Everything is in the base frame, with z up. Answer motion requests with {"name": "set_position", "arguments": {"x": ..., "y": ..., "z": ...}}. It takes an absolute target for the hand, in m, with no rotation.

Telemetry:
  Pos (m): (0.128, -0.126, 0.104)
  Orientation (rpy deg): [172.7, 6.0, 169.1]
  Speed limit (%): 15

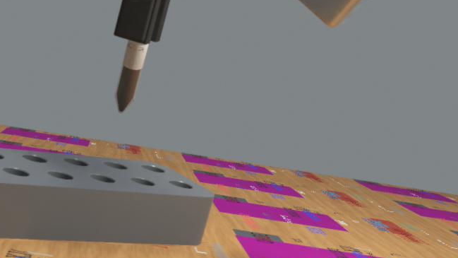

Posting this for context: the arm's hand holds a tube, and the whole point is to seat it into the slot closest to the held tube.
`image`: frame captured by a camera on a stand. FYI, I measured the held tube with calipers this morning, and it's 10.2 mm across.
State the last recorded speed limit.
15%
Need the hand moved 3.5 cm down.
{"name": "set_position", "arguments": {"x": 0.128, "y": -0.126, "z": 0.069}}
